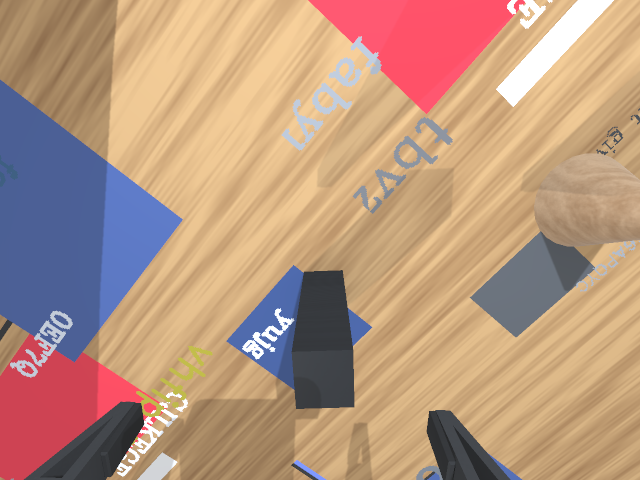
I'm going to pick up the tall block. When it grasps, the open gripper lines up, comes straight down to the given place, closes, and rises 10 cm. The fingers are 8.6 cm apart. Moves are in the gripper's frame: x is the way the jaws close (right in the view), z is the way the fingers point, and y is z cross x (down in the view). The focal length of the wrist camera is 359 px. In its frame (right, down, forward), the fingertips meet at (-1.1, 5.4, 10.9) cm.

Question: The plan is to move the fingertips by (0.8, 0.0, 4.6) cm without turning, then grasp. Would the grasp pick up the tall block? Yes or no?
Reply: Yes

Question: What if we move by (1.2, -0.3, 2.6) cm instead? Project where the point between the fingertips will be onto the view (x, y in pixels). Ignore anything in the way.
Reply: (325, 359)

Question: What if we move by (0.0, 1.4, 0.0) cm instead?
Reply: (285, 452)

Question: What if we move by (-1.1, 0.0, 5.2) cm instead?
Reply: (273, 327)

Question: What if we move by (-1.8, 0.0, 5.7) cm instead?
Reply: (257, 321)
